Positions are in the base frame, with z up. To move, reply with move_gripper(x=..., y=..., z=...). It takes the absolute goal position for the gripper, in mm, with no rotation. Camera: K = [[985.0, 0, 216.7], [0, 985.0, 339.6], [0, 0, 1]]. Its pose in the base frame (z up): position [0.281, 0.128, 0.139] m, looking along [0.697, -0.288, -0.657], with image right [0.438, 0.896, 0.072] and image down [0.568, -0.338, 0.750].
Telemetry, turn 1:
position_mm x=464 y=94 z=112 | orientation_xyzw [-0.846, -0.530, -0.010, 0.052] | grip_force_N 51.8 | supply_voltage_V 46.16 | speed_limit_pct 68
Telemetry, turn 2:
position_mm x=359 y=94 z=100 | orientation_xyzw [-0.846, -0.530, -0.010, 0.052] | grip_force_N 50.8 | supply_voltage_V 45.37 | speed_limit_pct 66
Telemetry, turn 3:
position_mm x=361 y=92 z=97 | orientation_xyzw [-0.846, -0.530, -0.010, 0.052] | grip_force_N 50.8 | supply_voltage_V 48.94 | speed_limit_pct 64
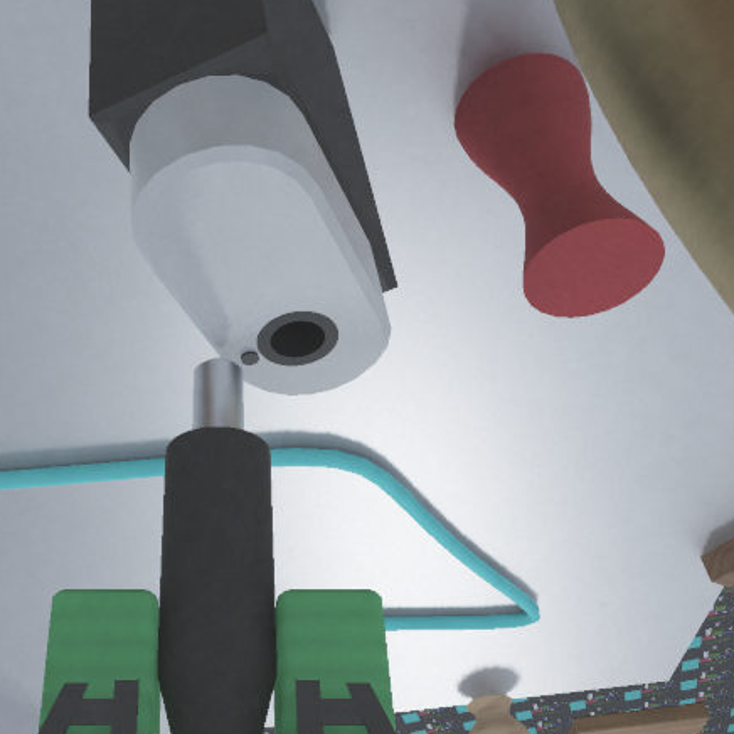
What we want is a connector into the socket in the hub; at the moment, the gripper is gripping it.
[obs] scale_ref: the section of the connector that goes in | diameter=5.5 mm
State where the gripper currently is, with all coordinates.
x=361 y=92 z=97

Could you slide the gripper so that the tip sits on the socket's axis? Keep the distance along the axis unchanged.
move_gripper(x=363, y=101, z=97)
